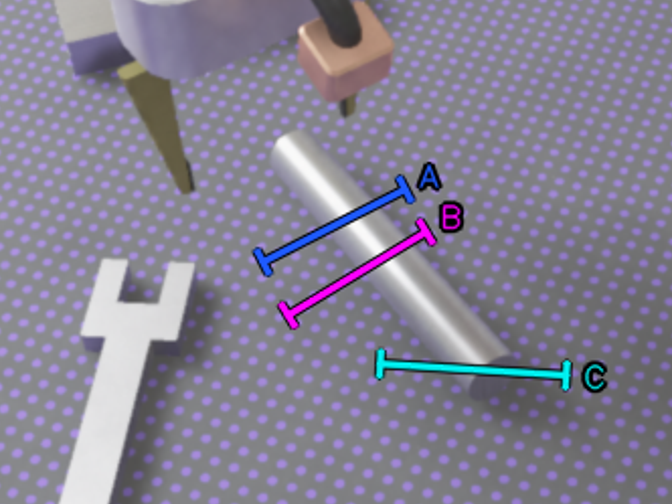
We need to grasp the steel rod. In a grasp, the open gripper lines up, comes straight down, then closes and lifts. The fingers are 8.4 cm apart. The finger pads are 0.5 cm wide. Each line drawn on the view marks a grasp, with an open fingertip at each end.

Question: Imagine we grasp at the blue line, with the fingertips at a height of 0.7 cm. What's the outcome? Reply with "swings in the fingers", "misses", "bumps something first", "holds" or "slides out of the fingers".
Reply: swings in the fingers
